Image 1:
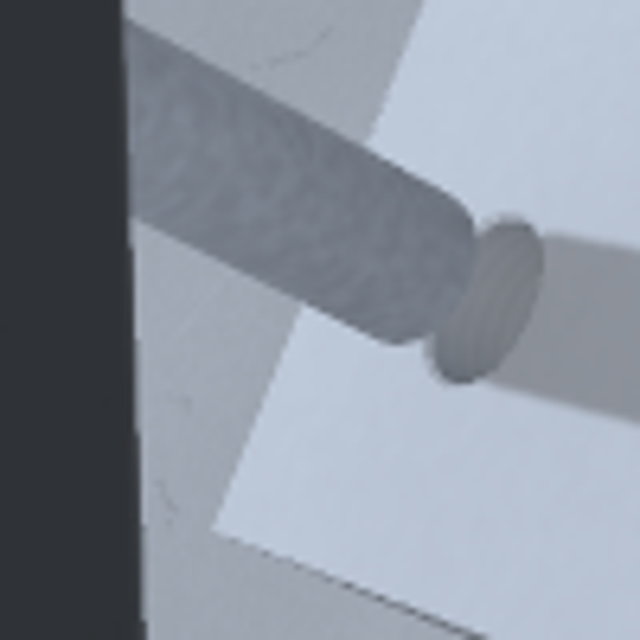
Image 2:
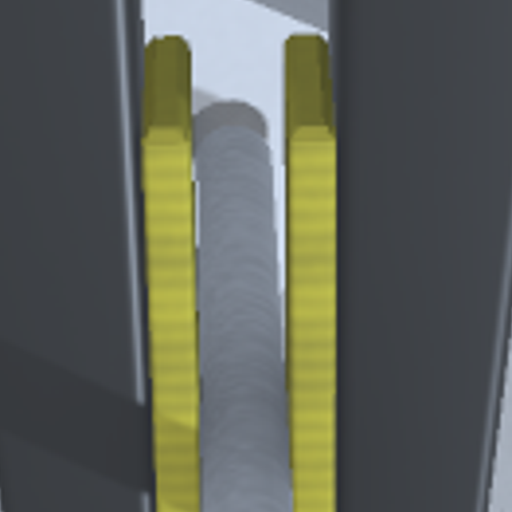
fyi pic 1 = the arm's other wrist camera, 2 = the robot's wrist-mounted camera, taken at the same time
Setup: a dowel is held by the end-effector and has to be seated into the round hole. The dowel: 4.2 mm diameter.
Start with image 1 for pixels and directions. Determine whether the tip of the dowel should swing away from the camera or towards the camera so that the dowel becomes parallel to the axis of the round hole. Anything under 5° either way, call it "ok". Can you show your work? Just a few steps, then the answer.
If it were straight, the dowel would be seen about 59° from end-on
It's seen about 46° from end-on
Its tail end leans 59 - 46 = 13° towards the camera, so its tip points away from the camera
Answer: Towards
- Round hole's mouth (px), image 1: (481, 299)
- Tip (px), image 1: (427, 274)
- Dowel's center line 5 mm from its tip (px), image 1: (299, 207)
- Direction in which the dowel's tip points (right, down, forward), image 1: [0.68, 0.41, 0.61]
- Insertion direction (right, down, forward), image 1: [0.80, 0.42, 0.43]
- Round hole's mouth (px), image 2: (226, 137)
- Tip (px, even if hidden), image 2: (234, 155)
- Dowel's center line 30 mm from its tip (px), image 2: (245, 464)
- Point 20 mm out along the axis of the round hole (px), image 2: (309, 357)
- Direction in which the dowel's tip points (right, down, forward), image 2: [-0.04, -0.57, 0.82]
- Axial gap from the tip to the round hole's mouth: 1.8 mm
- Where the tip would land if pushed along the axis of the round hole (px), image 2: (227, 137)
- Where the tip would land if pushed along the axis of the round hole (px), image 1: (480, 299)
